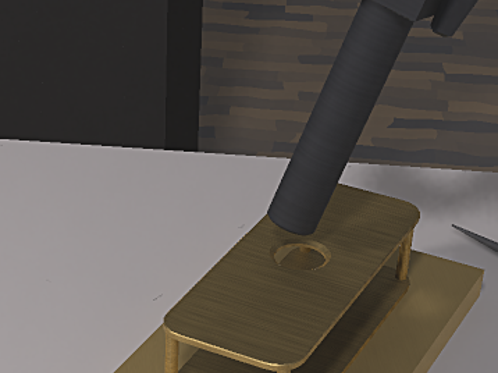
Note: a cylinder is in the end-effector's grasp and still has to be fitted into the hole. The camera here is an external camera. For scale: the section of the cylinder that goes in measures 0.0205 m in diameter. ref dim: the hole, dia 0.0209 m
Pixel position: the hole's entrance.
(300, 254)

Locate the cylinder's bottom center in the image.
(289, 223)

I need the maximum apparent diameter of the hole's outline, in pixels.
52 px

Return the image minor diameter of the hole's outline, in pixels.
27 px

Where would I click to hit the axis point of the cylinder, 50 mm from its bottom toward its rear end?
(343, 108)

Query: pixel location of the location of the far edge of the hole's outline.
(301, 240)

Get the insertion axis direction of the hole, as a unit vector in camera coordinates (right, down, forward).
[-0.01, 0.76, 0.64]

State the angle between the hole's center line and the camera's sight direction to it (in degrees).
59 degrees

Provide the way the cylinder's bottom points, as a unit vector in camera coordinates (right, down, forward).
[-0.35, 0.78, 0.52]

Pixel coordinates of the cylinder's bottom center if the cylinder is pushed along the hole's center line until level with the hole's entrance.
(287, 251)

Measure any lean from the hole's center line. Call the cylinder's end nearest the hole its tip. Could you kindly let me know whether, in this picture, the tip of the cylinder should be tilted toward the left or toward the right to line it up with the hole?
The tip should be tilted toward the right.

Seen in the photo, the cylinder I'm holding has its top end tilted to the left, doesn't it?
No

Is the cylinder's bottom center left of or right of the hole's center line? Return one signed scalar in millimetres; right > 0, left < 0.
-5.1

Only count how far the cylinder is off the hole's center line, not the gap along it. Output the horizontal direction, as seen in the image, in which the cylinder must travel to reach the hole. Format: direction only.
right

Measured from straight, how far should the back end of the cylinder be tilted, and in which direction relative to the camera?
9°, toward the camera

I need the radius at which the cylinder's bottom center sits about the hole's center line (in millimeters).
5.2 mm
